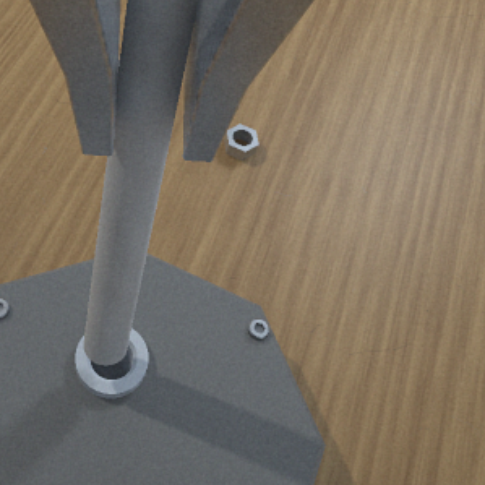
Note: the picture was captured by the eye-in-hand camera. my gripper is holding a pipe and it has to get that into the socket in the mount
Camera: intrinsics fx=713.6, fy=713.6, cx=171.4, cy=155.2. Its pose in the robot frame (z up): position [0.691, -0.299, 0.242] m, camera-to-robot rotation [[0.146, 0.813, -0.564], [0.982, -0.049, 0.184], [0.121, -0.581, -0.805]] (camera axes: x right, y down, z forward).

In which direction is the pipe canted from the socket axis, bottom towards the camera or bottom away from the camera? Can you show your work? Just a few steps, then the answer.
Bottom at (105, 345)
50 mm back along its center line: (123, 234)
If it were straight, that would be at (115, 267)
The difference has a component of 35.7 px away from the camera
At about 3.71 px/mm, that's 35.7 / 3.71 = 9.6 mm
Its back end leans asin(9.6 / 50) = 11° that way, so its bottom points towards the camera
Answer: Towards
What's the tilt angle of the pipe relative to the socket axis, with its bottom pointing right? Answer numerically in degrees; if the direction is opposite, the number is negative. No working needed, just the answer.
-1
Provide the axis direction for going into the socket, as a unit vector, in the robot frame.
[0.00, 0.00, -1.00]
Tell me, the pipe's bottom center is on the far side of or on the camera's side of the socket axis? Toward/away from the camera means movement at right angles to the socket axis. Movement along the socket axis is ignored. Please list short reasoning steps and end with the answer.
Bottom at (105, 345), socket at (112, 357)
Gap along the axis ≈ 11.2 mm
Pushed straight in, it lands at (103, 359)
Its miss has a component of 2.9 px towards the camera
Scale that way ≈ 3.22 px/mm
Offset = 2.9 / 3.22 = 0.9 mm
Answer: Camera's side
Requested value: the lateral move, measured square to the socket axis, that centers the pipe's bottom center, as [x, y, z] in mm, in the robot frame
[-0.3, 2.6, 0.0]
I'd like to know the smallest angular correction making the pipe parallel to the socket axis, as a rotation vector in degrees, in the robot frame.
[4, 11, 0]
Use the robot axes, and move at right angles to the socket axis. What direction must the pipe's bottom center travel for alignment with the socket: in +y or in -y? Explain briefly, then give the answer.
Move right ≈ 2.5 mm, along [0.23, 0.97, 0.00]
Move away from the camera ≈ 0.9 mm, along [-0.97, 0.23, 0.00]
y: 2.5 × 0.97 + 0.9 × 0.23 = 2.6 mm
Answer: +y
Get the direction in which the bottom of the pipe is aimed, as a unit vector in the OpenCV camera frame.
[-0.15, 0.72, 0.68]
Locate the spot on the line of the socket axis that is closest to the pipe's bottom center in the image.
(114, 343)
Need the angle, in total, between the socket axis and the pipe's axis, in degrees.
11
